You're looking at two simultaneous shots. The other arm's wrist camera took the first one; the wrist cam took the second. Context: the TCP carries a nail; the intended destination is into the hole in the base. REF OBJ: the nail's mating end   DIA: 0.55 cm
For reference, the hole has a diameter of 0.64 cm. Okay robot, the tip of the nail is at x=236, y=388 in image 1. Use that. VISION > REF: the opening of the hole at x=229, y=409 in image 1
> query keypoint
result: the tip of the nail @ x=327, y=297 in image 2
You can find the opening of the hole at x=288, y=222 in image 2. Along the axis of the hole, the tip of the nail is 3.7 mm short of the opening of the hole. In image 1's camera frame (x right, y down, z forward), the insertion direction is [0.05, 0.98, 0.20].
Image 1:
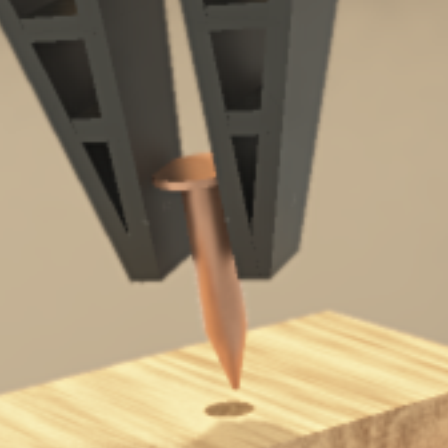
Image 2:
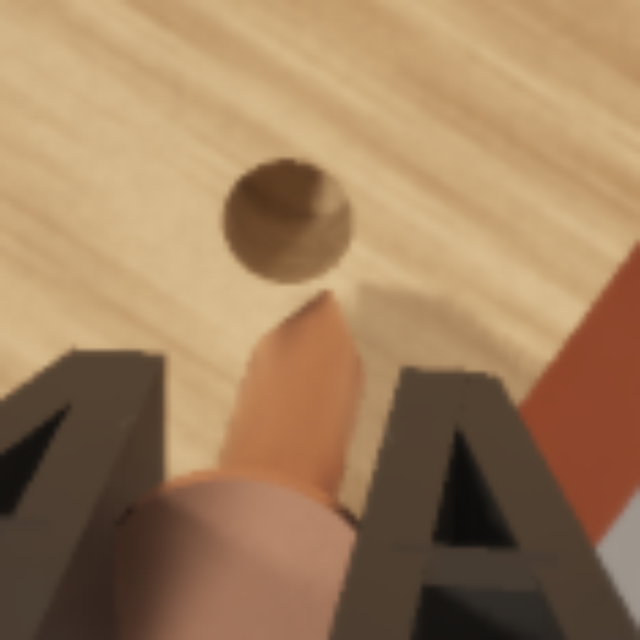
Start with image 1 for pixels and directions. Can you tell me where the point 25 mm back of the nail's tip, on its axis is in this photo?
x=205, y=196
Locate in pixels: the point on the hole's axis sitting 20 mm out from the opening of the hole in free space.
x=220, y=254
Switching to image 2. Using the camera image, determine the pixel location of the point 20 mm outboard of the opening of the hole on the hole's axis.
x=259, y=374
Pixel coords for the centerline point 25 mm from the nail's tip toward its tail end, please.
x=254, y=563
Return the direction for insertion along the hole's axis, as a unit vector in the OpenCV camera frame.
[0.02, -0.30, 0.95]
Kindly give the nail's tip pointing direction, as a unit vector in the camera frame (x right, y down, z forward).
[0.09, -0.39, 0.92]
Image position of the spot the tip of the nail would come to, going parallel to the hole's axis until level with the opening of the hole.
x=330, y=270
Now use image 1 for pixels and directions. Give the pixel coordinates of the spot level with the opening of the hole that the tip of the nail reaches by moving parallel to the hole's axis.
x=237, y=416
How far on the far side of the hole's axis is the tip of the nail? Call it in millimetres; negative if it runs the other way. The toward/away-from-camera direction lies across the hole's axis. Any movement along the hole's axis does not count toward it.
-3.1
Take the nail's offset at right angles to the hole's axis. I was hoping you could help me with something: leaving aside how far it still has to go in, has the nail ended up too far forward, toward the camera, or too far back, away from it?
forward
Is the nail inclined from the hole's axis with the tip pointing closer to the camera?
No
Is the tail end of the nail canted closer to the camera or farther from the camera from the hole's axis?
Closer
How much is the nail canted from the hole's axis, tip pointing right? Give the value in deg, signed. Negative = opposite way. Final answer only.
6
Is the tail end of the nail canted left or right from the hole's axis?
Left
